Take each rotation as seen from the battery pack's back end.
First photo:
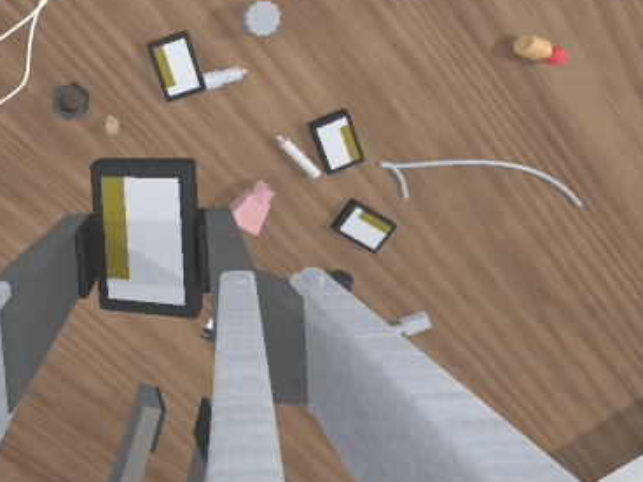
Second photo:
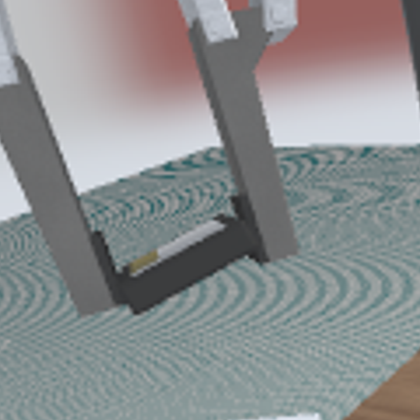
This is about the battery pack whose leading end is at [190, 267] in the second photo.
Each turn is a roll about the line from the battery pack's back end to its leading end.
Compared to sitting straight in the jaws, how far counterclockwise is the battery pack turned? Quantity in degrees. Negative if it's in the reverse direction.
-13
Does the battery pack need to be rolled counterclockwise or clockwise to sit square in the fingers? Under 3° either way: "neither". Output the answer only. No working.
Counterclockwise
